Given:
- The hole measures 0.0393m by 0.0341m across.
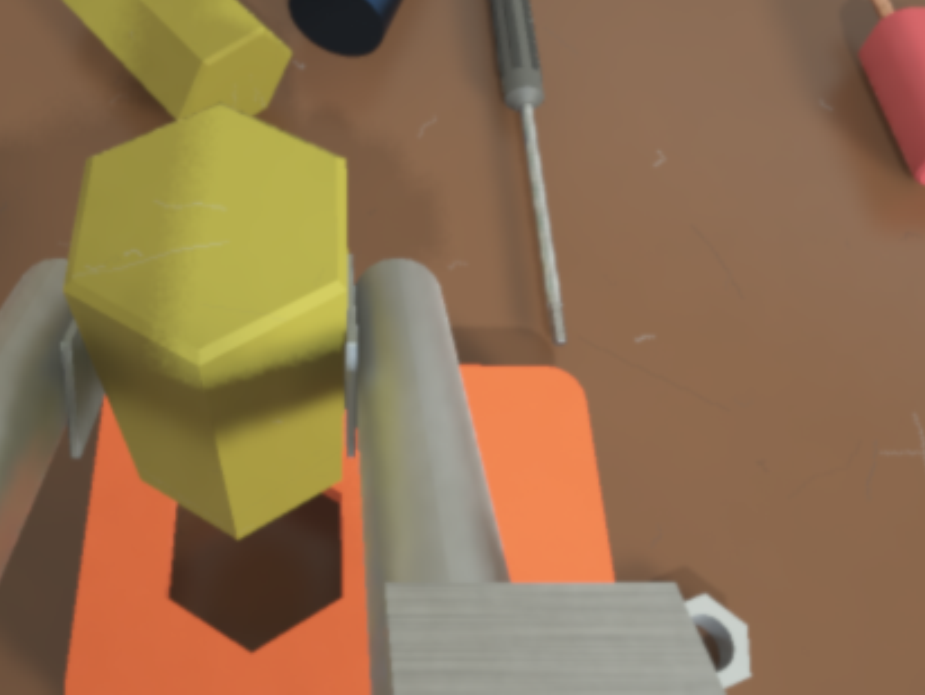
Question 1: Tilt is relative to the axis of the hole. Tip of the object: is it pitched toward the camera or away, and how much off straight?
Toward, 2°
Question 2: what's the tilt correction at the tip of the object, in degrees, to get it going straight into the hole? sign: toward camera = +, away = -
-2°
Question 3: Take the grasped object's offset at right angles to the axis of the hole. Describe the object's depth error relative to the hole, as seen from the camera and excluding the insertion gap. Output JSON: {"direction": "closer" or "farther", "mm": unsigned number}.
{"direction": "farther", "mm": 9}
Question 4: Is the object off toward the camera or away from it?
away
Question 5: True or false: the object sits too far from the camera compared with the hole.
True
